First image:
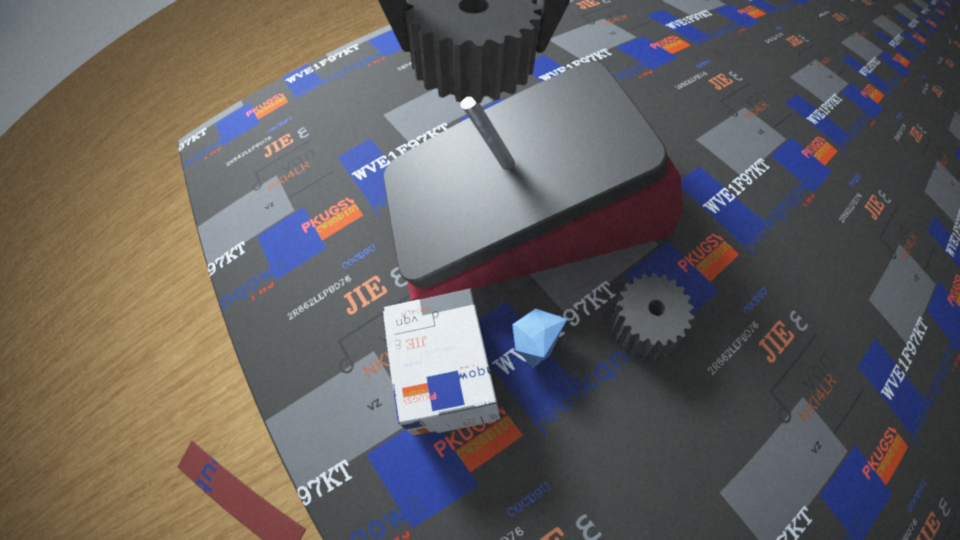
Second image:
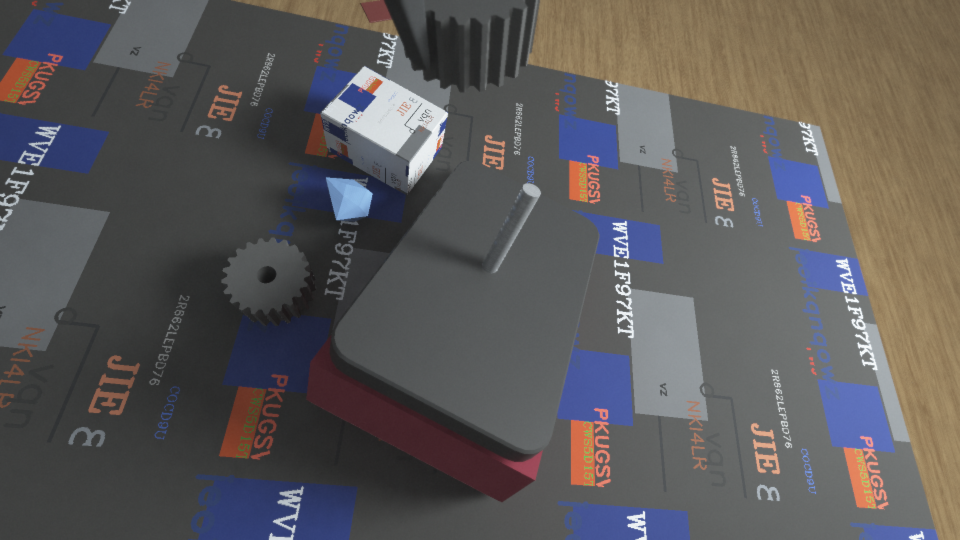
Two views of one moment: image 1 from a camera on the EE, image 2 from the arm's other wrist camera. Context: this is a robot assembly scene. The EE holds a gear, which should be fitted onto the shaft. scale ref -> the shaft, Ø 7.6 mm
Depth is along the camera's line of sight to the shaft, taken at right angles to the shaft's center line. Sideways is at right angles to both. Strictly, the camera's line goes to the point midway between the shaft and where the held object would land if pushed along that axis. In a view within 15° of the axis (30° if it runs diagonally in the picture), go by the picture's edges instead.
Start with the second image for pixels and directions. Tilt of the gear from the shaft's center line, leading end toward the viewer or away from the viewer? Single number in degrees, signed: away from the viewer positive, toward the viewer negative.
22
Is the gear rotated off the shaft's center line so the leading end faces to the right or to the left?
right
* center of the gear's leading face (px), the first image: [473, 60]
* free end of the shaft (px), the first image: [468, 101]
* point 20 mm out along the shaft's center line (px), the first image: [448, 70]
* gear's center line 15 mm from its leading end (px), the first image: [473, 22]
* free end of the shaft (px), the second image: [531, 190]
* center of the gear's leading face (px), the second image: [468, 43]
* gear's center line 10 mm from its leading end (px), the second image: [468, 12]
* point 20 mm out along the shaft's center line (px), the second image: [554, 148]
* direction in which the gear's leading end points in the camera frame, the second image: [-0.02, 0.39, 0.92]
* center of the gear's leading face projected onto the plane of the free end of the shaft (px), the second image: [431, 160]
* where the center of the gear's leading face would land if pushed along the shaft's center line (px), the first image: [521, 144]
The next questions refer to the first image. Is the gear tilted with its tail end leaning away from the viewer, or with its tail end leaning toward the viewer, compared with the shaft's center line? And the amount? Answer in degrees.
12° toward
